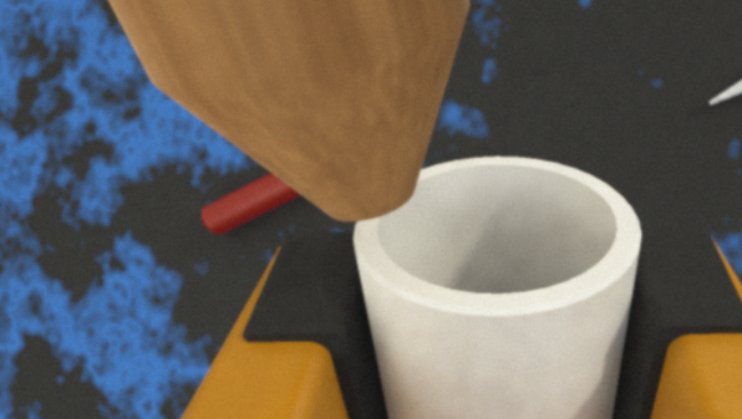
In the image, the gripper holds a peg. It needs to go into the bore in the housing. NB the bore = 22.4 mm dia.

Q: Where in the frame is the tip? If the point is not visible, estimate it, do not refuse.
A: (370, 196)

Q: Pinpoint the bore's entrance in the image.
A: (497, 219)

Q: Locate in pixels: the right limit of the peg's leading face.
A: (415, 187)

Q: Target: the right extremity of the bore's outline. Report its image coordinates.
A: (612, 210)

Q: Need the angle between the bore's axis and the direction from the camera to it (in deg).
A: 58

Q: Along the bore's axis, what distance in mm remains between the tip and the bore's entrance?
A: 5.1 mm

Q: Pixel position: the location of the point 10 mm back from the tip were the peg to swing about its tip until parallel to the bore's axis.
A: (350, 76)

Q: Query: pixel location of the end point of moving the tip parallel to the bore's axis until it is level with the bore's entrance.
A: (379, 247)

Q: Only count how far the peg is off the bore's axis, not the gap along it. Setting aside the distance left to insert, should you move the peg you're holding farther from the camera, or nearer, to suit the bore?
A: Farther

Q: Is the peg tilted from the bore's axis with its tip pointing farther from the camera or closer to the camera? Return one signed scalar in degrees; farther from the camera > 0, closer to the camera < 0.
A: -2

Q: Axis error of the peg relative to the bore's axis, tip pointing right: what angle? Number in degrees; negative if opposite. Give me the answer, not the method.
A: 9

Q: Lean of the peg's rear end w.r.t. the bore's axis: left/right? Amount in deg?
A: 9° left
